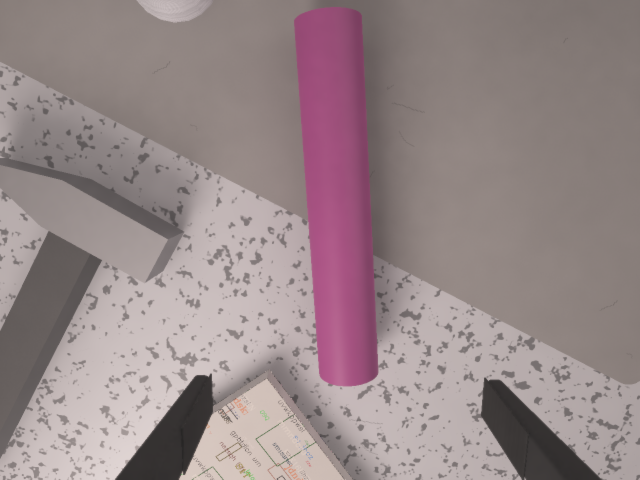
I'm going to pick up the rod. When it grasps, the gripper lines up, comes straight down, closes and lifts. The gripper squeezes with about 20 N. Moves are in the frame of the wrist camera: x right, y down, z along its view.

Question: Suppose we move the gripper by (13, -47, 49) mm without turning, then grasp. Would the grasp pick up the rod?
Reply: No.
